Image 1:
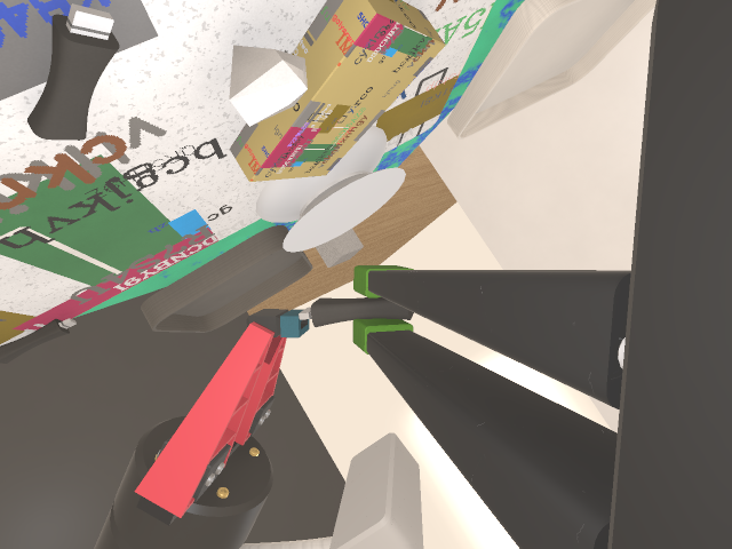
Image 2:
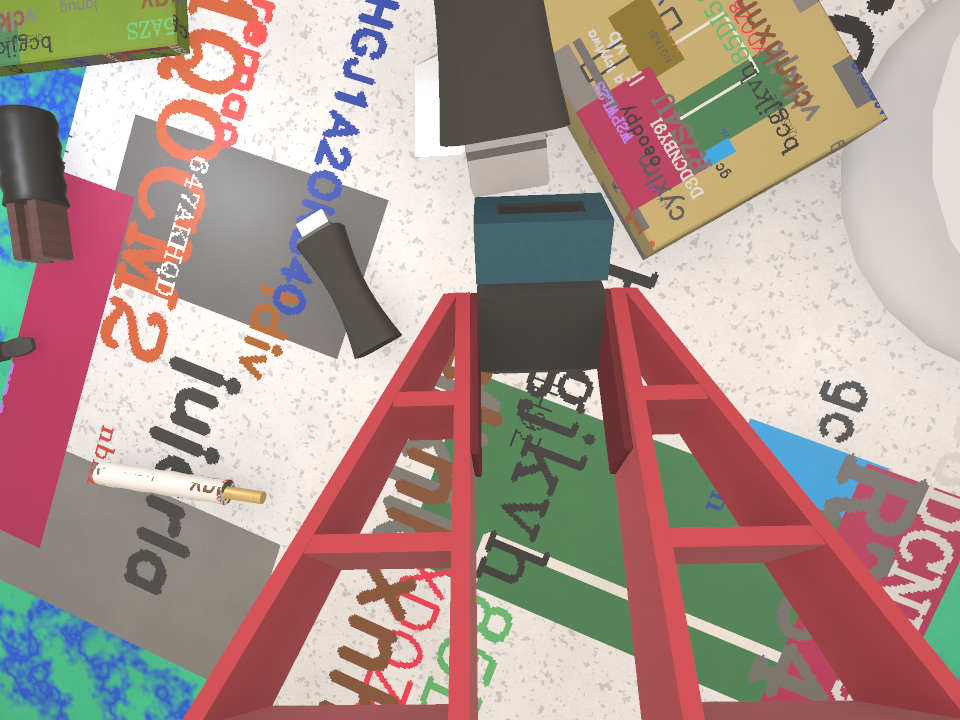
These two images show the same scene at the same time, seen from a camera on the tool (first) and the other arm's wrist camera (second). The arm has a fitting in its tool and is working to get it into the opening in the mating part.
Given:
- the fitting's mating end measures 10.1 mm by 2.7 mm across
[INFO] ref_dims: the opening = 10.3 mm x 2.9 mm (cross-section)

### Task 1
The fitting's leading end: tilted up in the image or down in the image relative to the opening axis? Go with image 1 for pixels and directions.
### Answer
Down

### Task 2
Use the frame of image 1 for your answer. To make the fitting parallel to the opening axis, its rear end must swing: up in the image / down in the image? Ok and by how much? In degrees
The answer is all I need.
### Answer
5° down

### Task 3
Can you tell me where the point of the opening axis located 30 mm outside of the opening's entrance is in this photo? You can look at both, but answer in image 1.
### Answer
(371, 323)

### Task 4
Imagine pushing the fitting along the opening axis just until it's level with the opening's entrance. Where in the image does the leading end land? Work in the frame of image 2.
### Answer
(510, 195)

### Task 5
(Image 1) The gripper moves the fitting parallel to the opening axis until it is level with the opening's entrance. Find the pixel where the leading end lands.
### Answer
(301, 313)

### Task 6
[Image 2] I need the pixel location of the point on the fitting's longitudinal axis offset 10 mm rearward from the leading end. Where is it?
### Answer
(500, 106)

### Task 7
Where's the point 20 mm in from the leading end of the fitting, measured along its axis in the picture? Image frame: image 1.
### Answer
(347, 309)

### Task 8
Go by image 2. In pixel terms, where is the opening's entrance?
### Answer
(540, 207)

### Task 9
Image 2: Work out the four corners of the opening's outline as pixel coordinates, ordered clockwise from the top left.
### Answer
(499, 204), (580, 202), (583, 210), (499, 213)

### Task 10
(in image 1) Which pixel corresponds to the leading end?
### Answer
(303, 313)

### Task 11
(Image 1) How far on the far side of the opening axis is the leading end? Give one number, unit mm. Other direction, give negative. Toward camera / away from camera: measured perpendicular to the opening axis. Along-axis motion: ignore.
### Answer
-4.5

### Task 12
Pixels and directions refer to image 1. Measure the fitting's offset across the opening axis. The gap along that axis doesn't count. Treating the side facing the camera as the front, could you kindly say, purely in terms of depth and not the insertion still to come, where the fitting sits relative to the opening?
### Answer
In front of it

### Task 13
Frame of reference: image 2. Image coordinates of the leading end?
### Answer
(510, 189)

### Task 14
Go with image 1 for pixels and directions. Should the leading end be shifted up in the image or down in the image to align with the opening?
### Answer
Down

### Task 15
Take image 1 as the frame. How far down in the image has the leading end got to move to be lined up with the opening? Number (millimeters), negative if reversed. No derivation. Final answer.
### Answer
4.1

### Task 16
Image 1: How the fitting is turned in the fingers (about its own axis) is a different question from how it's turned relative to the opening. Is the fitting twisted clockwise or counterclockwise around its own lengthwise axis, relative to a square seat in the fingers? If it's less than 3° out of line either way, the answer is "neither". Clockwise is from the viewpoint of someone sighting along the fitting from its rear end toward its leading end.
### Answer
Counterclockwise

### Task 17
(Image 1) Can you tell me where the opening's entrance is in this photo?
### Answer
(304, 323)

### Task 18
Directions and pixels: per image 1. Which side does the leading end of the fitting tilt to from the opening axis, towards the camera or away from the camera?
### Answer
Away
